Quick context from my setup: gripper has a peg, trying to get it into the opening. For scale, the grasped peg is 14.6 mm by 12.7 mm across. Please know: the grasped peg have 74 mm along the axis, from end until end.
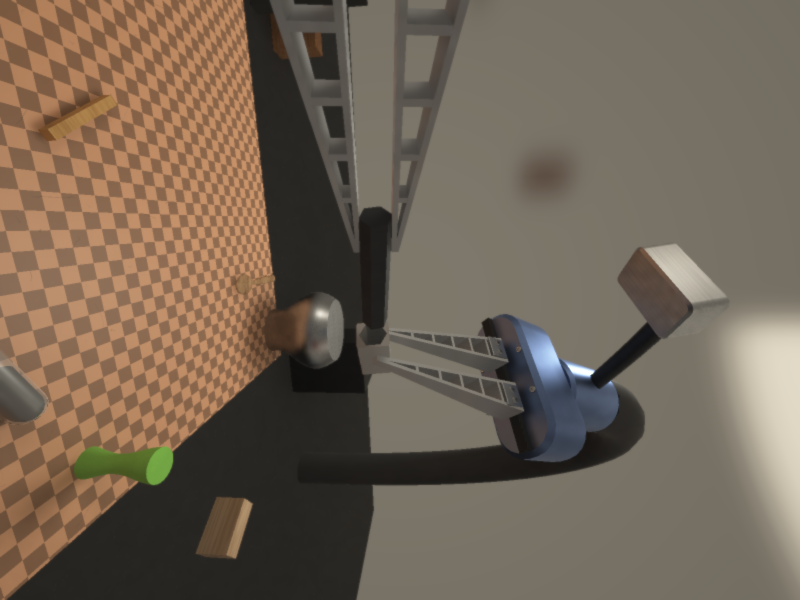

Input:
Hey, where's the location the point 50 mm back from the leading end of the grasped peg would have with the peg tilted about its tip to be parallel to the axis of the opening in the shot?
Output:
(367, 258)
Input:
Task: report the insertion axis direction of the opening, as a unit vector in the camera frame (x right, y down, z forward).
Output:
[0.01, 0.62, 0.79]
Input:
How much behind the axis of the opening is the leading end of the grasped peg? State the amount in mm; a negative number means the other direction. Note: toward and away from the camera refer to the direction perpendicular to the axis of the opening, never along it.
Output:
2.3
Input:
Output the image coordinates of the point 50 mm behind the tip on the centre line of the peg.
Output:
(375, 257)
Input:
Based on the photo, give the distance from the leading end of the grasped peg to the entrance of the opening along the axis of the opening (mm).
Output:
11.3 mm
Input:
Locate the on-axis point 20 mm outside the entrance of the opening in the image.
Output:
(370, 314)
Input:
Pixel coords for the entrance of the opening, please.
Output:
(372, 334)
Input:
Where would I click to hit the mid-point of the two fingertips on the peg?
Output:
(376, 248)
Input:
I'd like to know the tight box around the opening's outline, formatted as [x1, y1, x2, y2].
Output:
[359, 323, 386, 345]
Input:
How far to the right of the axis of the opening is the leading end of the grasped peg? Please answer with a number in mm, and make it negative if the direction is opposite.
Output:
2.3
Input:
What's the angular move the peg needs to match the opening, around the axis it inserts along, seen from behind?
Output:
11.5 degrees clockwise
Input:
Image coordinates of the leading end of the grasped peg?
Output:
(375, 319)
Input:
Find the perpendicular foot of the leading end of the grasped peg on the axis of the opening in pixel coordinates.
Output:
(371, 323)
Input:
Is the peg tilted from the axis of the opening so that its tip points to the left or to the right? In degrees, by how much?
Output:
Left, 4.1 deg
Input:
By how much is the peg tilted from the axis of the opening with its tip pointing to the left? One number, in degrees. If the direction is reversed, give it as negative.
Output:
4.1
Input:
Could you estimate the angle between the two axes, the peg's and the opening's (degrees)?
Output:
4.1 deg
